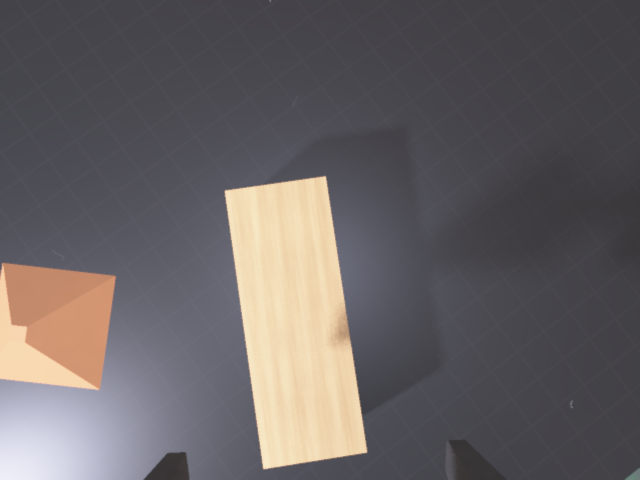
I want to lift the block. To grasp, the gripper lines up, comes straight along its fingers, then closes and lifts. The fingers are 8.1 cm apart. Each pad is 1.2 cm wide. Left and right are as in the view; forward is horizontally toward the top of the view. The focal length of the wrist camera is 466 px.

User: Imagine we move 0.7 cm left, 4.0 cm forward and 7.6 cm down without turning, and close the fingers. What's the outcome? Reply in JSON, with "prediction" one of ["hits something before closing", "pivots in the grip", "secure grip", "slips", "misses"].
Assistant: {"prediction": "secure grip"}
